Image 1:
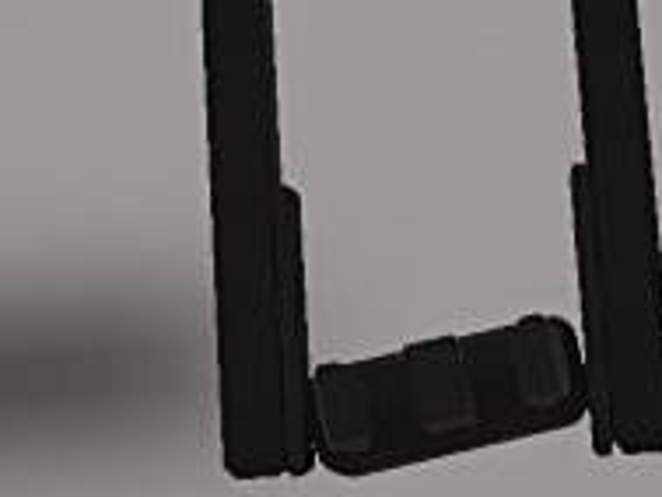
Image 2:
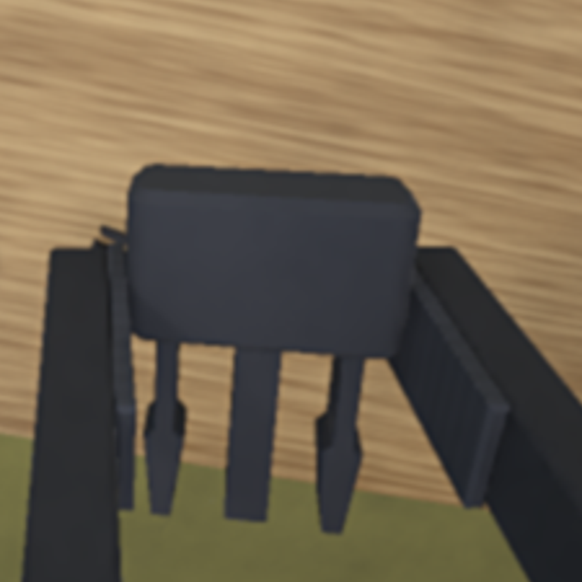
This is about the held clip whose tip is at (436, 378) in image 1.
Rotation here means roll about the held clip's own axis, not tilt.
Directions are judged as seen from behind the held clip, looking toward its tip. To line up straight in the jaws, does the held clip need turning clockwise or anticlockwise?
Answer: anticlockwise
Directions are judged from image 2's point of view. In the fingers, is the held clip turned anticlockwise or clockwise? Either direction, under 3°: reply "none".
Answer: clockwise
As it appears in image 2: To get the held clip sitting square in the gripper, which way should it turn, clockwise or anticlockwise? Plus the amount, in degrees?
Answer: anticlockwise, 9°
